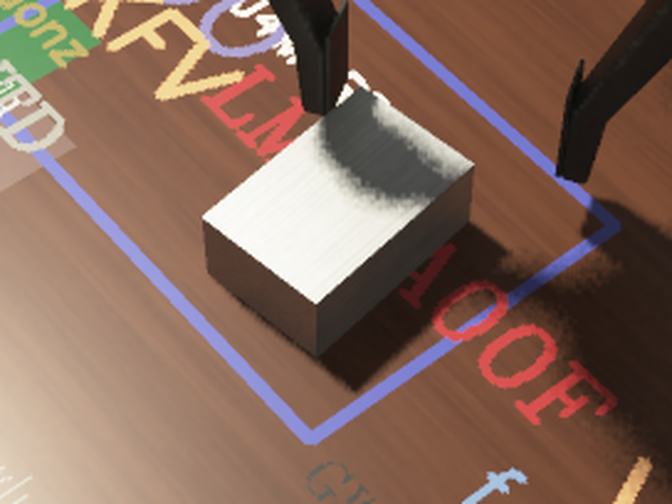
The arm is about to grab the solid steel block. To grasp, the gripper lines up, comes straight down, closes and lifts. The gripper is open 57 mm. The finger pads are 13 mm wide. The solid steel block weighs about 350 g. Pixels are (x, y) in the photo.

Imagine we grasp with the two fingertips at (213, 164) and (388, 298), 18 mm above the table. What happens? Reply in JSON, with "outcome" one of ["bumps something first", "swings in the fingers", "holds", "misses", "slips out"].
{"outcome": "holds"}
